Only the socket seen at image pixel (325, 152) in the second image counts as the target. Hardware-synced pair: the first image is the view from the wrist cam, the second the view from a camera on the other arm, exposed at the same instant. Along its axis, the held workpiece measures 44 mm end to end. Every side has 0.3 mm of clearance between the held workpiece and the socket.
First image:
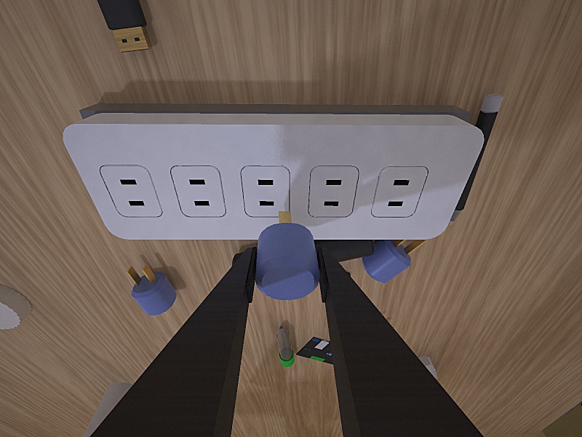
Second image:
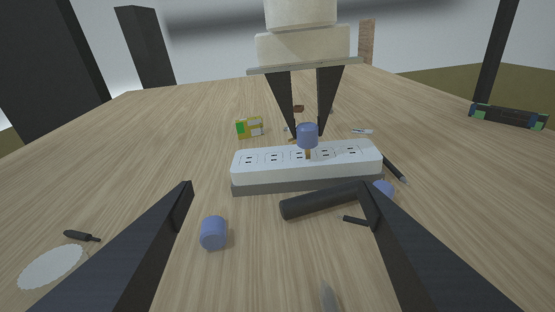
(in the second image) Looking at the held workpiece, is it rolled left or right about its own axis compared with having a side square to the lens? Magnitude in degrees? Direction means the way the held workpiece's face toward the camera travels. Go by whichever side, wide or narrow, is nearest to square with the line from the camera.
Can't tell exactly from this view: somewhere between 0.0° and 43.0° right. I'd look again from closer, or from another side.
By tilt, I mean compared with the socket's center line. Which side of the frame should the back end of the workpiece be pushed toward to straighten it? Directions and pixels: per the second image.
Left
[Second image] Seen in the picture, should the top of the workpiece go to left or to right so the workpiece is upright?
left
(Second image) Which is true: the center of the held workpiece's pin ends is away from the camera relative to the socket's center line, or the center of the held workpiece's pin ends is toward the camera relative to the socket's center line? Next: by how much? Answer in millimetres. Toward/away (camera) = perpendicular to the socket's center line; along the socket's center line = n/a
toward, 18 mm
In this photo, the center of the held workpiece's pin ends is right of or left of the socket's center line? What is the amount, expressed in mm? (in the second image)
left, 23 mm
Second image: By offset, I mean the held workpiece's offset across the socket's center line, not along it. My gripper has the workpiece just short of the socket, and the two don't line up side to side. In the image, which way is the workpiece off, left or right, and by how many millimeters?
Left, 23 mm
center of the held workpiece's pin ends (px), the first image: [284, 221]
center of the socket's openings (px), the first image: [332, 193]
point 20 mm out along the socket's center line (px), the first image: [338, 214]
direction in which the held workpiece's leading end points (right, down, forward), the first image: [-0.05, -0.58, 0.81]
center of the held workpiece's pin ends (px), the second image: [307, 156]
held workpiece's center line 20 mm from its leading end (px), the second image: [307, 142]
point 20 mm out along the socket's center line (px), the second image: [325, 139]
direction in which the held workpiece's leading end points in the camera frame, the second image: [0.06, 0.87, 0.49]
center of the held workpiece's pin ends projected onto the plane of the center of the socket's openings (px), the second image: [307, 160]
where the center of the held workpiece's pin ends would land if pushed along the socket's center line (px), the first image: [284, 216]
